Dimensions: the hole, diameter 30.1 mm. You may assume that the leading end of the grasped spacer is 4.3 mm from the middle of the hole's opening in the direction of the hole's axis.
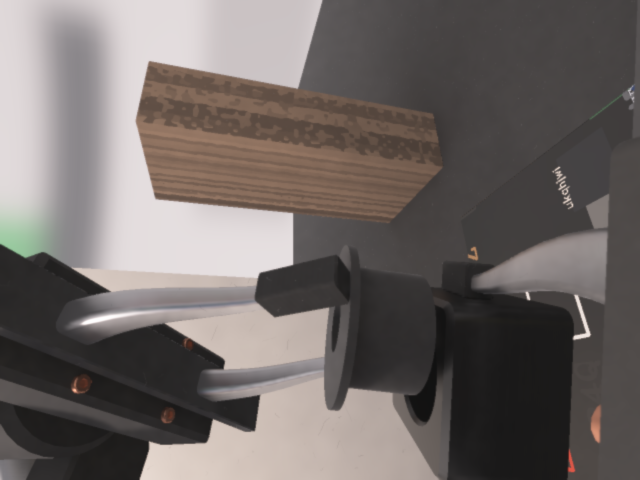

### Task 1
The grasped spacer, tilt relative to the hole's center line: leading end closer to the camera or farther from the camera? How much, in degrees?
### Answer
1.4° farther
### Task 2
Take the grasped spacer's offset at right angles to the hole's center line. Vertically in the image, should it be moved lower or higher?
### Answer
Lower
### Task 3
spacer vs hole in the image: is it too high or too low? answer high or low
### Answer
high
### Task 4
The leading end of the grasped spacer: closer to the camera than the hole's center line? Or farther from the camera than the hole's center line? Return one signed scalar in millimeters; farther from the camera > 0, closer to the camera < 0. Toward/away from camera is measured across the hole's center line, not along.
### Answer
-12
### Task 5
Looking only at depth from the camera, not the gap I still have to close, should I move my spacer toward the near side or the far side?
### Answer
Toward the far side.
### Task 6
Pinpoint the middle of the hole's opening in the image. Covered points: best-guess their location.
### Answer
(415, 362)
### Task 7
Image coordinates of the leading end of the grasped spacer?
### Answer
(413, 332)
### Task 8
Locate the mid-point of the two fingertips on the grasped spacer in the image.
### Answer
(379, 324)
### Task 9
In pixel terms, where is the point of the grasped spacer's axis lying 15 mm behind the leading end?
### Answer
(355, 325)
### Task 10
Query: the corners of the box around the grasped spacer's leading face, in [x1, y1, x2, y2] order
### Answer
[396, 275, 435, 395]
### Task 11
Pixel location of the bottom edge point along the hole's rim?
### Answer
(417, 420)
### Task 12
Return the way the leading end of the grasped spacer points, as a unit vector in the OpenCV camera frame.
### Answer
[0.99, 0.13, 0.06]
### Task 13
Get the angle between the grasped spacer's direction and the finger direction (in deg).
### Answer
32.8
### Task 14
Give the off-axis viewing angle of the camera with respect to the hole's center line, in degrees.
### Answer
72.2
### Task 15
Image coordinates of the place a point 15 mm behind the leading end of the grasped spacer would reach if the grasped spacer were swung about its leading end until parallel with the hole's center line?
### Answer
(355, 330)
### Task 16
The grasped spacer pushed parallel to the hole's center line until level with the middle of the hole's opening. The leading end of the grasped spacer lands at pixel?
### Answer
(429, 333)
